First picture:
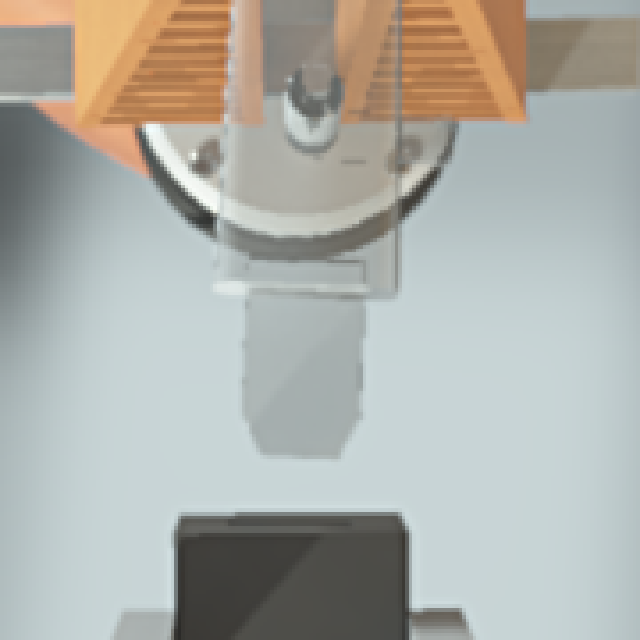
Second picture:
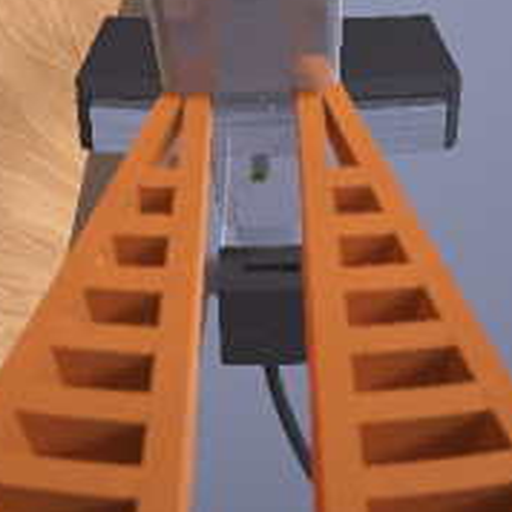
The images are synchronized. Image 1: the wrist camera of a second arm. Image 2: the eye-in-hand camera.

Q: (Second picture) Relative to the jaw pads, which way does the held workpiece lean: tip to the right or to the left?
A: right
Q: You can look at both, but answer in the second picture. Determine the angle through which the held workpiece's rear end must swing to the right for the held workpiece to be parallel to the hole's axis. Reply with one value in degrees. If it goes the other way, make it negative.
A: 3
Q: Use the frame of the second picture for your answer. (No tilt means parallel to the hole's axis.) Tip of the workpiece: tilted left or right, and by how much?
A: Right by 3°
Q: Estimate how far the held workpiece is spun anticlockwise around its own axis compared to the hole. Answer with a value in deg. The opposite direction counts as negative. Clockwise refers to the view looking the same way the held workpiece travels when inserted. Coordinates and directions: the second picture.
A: 0
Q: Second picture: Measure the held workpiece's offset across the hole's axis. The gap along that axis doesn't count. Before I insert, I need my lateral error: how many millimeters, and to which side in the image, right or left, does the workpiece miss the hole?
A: 0.8 mm, left
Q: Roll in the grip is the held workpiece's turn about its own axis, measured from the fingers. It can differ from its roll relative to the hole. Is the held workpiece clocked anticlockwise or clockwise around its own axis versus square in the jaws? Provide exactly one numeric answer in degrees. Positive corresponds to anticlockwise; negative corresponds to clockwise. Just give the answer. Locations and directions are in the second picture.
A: 0
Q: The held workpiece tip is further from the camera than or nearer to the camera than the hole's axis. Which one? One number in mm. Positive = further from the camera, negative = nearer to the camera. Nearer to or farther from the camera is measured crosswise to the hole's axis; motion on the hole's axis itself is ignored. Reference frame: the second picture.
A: 1.1
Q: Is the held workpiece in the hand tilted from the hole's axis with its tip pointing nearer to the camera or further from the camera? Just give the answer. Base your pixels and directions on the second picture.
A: further
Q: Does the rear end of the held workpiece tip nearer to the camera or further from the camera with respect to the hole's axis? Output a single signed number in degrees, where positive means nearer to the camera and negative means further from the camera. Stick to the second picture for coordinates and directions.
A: 10
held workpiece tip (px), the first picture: (299, 457)
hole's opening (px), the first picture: (290, 522)
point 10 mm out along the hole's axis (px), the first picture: (289, 414)
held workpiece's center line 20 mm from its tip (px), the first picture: (307, 242)
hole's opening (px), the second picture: (271, 267)
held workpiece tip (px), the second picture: (267, 245)
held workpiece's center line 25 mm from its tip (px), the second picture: (261, 180)
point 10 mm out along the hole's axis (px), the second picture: (271, 238)
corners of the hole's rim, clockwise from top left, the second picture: (242, 263), (299, 262), (299, 270), (242, 271)
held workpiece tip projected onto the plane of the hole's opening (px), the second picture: (267, 262)
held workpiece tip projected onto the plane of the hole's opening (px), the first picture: (299, 524)
